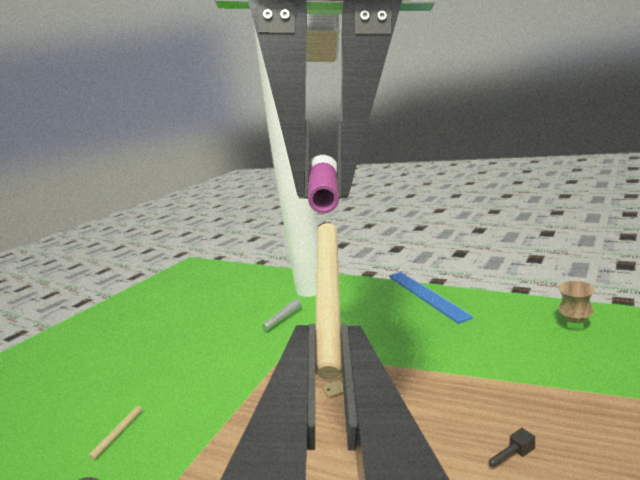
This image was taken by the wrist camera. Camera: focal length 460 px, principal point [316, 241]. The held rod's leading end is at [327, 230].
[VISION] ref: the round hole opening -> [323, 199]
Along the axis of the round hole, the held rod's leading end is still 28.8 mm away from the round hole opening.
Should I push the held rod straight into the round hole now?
No. Swing the held rod's rear end 11° towards the camera, pivoting on its tip. Shift the held rod 1.1 mm left and 0.8 mm towards the camera. Then push it straight in.
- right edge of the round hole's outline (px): [334, 199]
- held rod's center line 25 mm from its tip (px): [327, 274]
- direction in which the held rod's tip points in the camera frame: [0.01, -0.63, 0.78]
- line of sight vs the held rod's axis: 37°
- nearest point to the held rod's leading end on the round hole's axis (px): [324, 228]
